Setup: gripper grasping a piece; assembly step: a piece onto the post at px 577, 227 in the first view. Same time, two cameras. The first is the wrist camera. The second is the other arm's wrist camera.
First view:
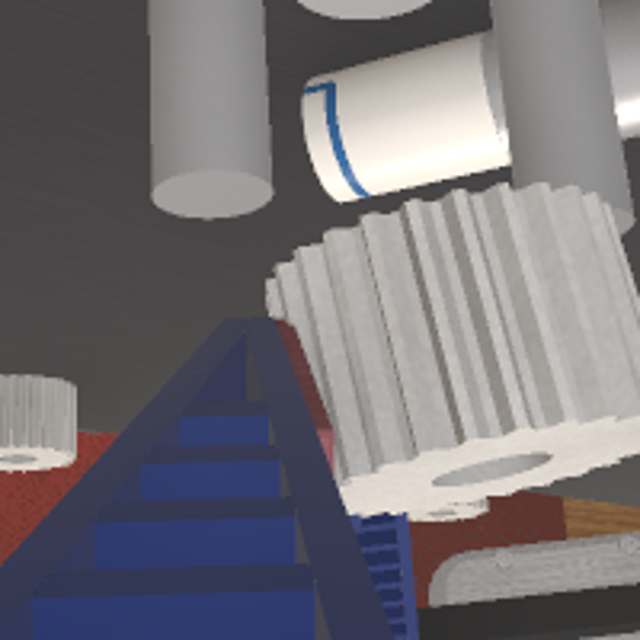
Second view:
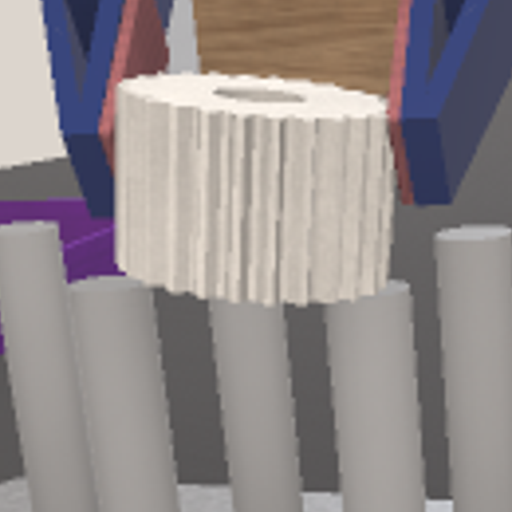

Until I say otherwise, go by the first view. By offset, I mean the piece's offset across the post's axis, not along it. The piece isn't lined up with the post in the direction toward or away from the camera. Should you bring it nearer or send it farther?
Farther
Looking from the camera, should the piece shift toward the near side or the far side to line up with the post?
Far side
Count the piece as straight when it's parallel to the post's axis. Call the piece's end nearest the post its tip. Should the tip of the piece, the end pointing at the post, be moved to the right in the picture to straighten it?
Yes
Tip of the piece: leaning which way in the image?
Left
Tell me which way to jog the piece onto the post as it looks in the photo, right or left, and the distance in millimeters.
Right, 13.2 millimeters
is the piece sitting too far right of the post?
no
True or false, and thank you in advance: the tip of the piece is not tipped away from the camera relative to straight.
True
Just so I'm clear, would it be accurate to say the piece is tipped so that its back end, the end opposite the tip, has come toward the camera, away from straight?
No
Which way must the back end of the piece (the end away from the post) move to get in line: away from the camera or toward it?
Toward it
